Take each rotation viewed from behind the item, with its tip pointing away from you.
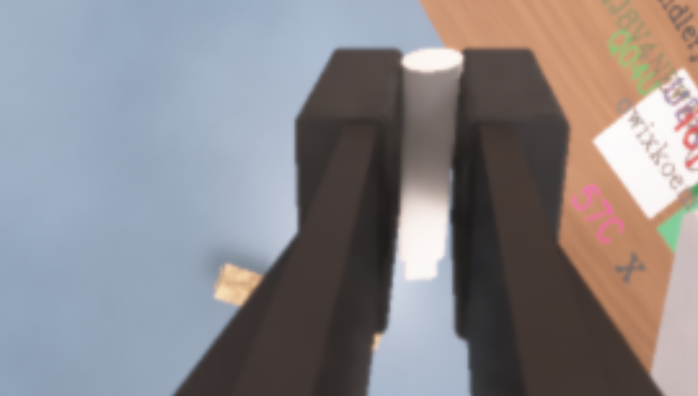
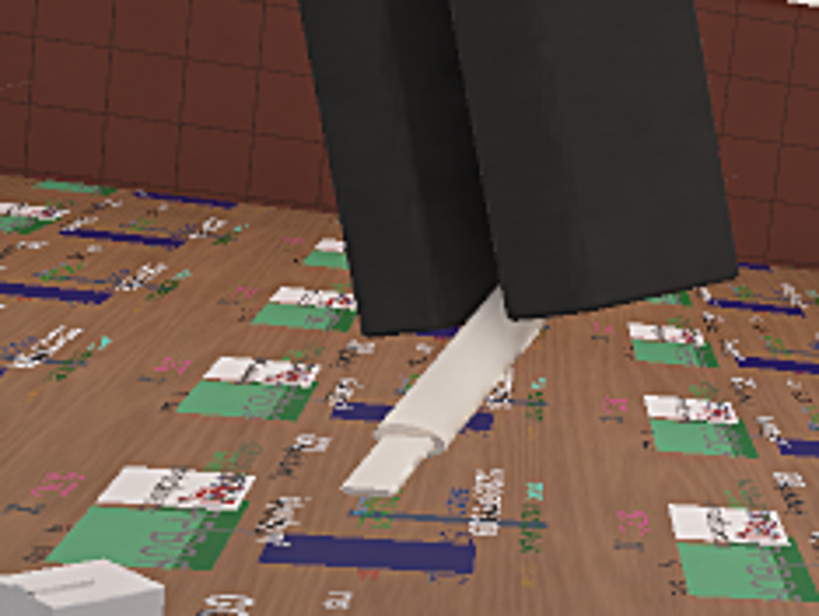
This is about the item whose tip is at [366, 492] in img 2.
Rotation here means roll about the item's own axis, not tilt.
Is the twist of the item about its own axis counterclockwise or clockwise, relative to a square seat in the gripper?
Counterclockwise
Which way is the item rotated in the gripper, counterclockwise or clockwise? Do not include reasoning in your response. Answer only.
Counterclockwise
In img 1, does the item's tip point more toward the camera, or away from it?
Away
